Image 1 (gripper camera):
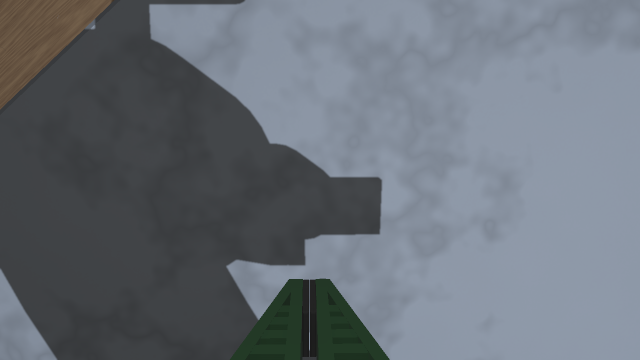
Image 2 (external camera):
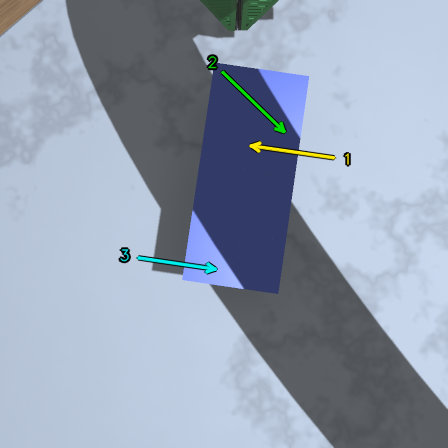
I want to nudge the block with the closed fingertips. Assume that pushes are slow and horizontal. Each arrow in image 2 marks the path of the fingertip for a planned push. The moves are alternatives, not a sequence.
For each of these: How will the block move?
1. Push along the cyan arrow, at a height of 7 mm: It slides, and turns counterclockwise by about 30° (seen from above).
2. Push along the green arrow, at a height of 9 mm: It slides, and turns clockwise by about 25° (seen from above).
